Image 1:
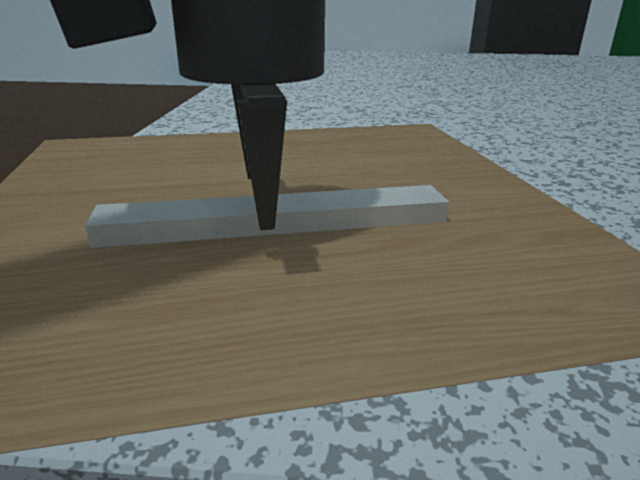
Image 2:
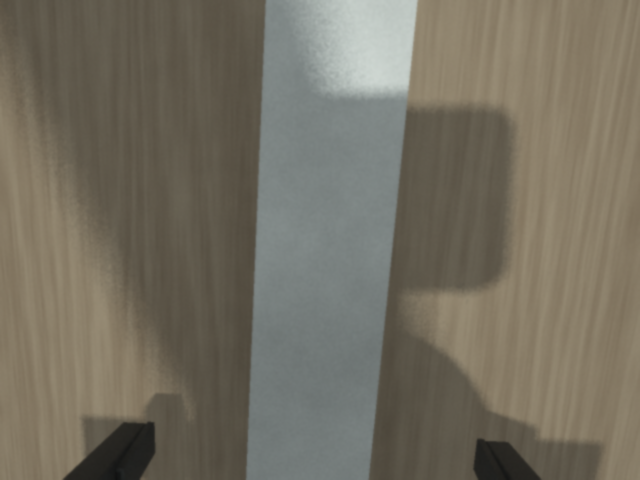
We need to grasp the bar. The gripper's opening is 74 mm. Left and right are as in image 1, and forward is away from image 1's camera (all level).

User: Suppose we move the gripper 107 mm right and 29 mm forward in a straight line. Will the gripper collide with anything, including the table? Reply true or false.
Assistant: false
